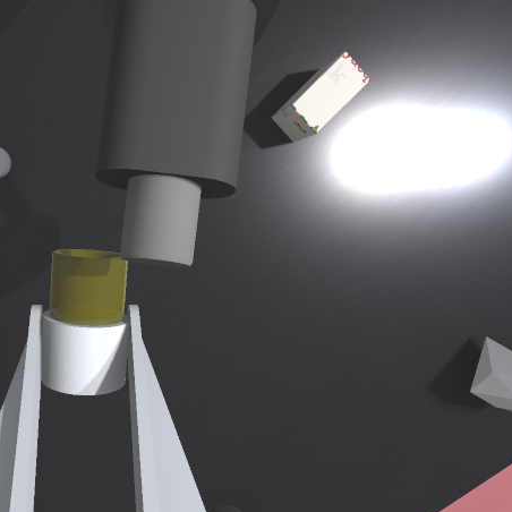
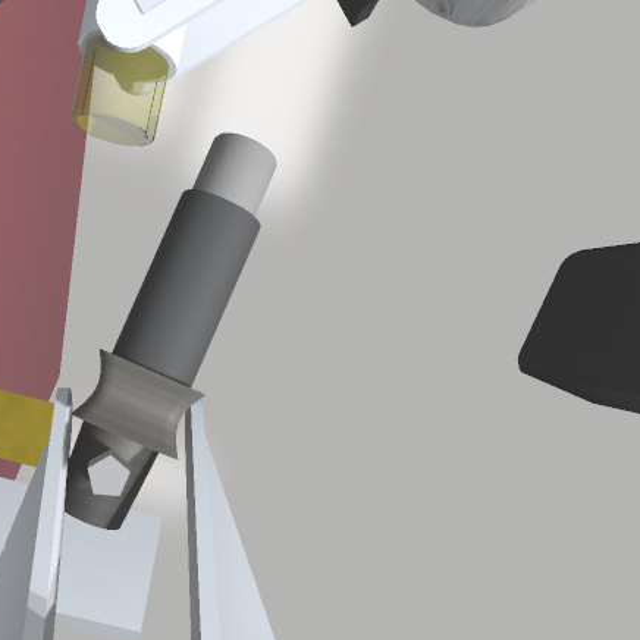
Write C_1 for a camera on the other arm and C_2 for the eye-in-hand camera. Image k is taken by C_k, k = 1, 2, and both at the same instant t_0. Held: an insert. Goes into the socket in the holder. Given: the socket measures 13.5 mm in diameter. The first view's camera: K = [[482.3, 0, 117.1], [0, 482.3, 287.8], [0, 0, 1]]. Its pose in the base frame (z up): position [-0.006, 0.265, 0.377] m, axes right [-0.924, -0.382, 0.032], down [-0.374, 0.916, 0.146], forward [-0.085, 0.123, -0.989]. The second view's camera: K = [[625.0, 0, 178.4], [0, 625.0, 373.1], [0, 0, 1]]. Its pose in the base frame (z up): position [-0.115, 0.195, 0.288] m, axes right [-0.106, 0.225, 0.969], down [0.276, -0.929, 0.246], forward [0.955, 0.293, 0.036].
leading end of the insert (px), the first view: [155, 262]
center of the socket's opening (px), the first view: [90, 253]
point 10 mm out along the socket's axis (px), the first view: [93, 208]
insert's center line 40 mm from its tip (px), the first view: [182, 35]
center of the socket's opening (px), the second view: [112, 130]
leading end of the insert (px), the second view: [246, 151]
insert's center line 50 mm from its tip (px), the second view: [137, 400]
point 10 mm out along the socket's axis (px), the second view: [102, 179]
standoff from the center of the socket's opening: 2.2 mm
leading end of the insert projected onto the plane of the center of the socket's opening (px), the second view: [248, 139]
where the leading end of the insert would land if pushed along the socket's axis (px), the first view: [154, 275]
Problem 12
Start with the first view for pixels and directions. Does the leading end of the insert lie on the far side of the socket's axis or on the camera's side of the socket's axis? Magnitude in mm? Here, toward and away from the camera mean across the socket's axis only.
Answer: camera's side, 26.0 mm
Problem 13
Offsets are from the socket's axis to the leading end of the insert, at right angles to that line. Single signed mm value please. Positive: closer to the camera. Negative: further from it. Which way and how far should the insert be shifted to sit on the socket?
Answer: -26.0
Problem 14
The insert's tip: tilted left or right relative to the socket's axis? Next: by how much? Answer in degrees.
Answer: left, 2.9°
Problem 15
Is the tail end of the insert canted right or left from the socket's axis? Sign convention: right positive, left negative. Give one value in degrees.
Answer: 2.9
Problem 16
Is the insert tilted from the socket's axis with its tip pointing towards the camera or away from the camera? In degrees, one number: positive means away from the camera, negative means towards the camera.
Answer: -11.6
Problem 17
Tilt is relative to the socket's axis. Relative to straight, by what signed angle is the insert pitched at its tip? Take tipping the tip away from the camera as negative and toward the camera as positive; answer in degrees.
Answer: +11.6°
